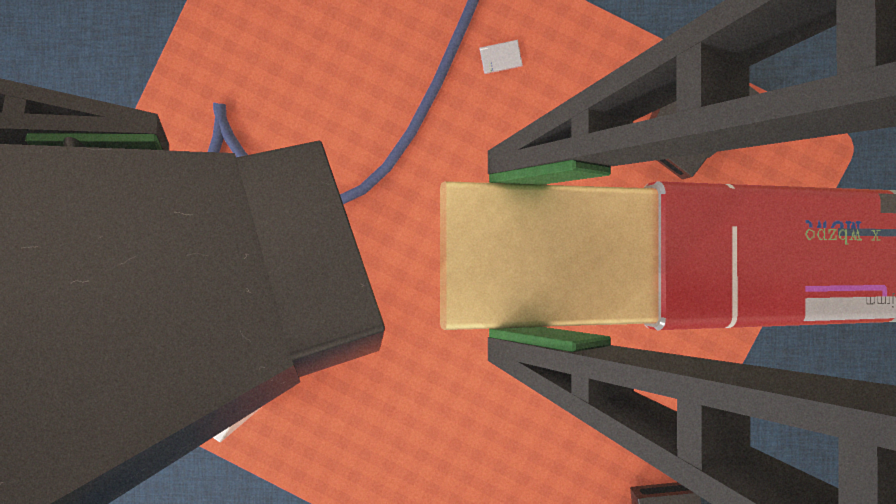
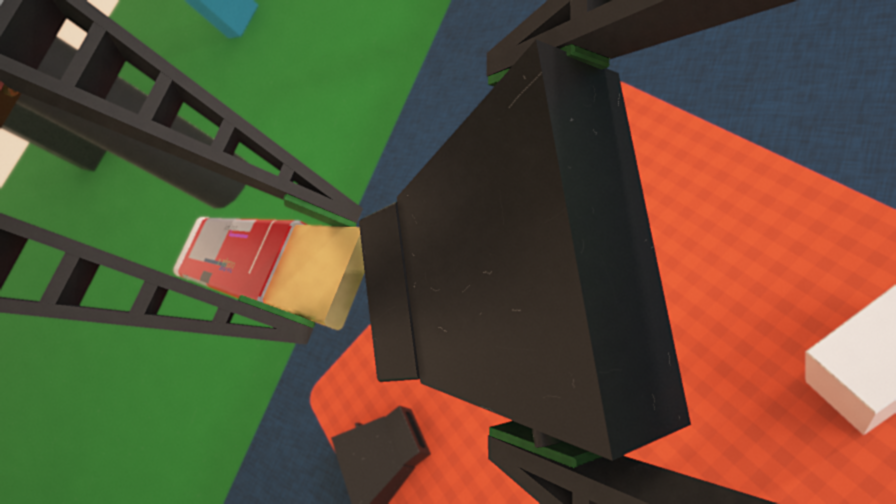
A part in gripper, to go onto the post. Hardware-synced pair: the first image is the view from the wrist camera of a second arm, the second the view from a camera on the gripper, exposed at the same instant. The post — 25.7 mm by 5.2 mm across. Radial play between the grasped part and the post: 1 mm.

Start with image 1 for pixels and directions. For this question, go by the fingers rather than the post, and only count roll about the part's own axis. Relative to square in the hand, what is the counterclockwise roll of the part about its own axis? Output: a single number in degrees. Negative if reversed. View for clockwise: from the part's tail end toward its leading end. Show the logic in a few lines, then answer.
Across its leading end, its midline runs from [322, 161] to [383, 341]
Square in the fingers, that would run from [322, 161] to [383, 341]
So it's rolled about 0°
Answer: 0

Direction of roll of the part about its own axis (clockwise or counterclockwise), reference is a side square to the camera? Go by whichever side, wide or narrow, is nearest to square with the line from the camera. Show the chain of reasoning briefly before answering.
Across its leading end, its midline runs from [322, 161] to [383, 341]
Square to the camera, that would run from [323, 146] to [378, 343]
So it's rolled about 23° counterclockwise
Answer: Counterclockwise

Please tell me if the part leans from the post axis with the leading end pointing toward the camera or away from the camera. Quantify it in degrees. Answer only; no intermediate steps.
Away, 4 deg

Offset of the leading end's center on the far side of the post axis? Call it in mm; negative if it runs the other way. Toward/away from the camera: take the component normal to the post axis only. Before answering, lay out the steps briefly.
Image 1: leading end at [350, 245], post at [443, 255]
Image 2: leading end at [395, 297], post at [352, 278]
Let g be the gap along the axis, d the offset away from image 1's camera, and s the offset downward in image 1
s ≈ -1.7 mm
In image 1 it looks 16.1 mm out along the axis: 0.97 g + 0.23 d = 16.1
In image 2 it looks 10.2 mm out along the axis: 0.49 g + 0.85 d + 0.19 s = 10.2
Solving: g = 15.8 mm, d = 3.3 mm
Answer: 3.3

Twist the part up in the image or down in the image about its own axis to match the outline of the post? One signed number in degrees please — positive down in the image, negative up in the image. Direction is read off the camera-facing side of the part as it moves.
23
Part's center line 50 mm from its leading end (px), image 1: [21, 334]
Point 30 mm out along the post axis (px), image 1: [262, 255]
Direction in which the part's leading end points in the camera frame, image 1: [0.92, -0.26, 0.29]
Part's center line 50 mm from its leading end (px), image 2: [579, 247]
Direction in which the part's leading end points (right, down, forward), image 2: [-0.65, 0.22, 0.73]
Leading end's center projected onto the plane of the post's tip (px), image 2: [360, 289]
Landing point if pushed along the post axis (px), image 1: [439, 246]
